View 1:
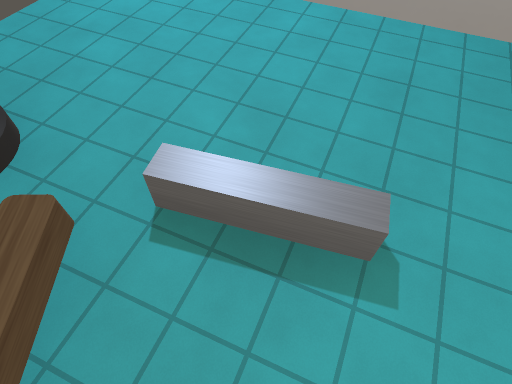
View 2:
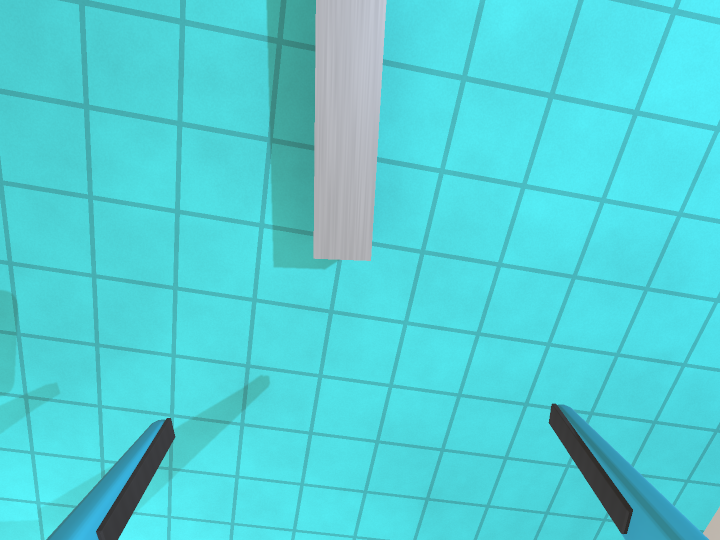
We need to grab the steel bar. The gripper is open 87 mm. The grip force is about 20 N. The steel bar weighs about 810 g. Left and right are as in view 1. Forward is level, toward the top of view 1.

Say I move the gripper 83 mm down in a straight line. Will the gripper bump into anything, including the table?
No
